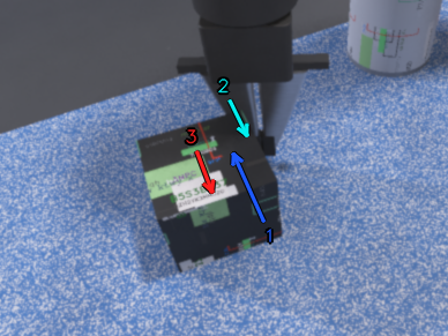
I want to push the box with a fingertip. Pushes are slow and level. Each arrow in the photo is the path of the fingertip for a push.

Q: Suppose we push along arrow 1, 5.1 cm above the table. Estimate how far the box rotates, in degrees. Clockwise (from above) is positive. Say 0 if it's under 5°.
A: -25
